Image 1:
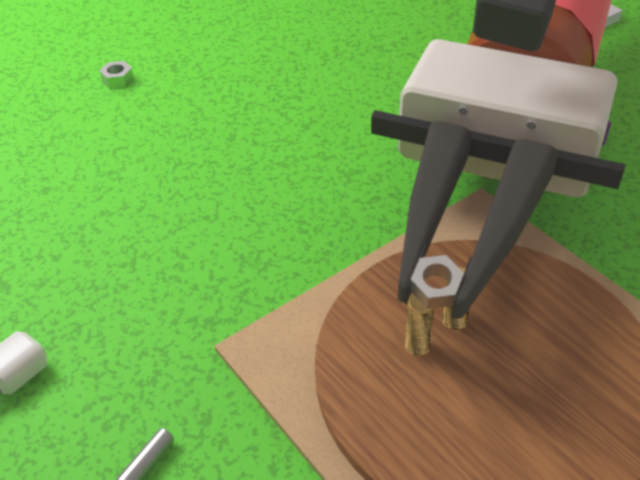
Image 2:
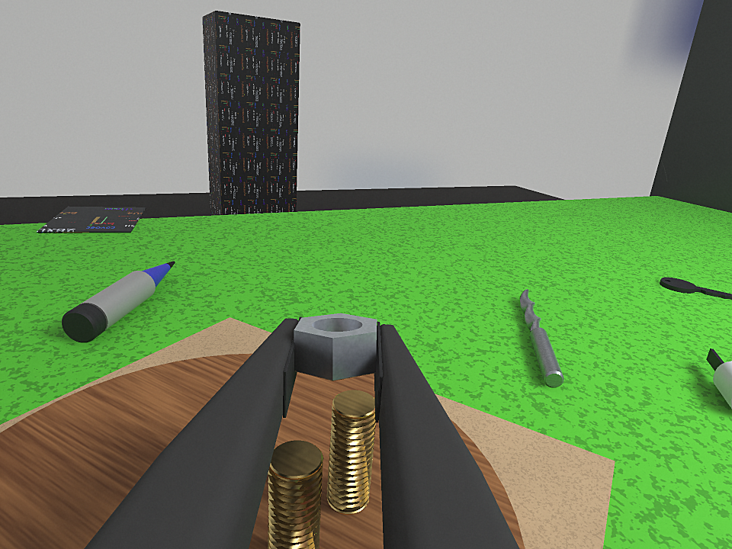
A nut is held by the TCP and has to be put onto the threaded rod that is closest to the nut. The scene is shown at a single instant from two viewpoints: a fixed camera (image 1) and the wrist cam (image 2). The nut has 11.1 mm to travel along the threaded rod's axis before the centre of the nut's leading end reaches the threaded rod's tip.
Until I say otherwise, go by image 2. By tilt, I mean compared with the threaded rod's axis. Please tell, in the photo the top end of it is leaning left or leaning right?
left

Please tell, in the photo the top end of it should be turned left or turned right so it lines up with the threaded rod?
right

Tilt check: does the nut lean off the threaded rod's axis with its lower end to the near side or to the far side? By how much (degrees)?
near side, 11°

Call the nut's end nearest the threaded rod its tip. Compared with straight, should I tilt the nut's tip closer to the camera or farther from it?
Farther from the camera.

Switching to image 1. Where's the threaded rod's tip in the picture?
[421, 302]

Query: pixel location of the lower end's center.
[435, 288]

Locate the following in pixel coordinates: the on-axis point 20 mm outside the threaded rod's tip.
[425, 271]

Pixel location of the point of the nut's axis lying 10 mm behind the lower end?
[437, 276]

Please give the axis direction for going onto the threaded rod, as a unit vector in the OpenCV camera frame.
[0.03, 0.70, 0.71]

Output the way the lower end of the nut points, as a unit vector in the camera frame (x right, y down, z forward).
[0.05, 0.55, 0.84]

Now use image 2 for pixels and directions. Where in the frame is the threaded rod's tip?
[355, 402]

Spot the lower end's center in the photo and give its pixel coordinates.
[337, 364]

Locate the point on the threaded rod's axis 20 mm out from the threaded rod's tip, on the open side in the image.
[360, 332]

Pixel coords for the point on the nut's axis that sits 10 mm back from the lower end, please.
[337, 325]

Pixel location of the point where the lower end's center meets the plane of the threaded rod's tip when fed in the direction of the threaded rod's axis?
[334, 402]

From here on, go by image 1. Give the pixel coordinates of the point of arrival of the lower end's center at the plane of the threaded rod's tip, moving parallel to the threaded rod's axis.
[433, 304]

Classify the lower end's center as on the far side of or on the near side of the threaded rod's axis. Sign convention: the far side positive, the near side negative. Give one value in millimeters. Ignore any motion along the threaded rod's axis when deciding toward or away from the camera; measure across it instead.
-0.7

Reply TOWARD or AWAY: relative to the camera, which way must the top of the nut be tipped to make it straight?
AWAY

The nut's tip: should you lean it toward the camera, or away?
toward
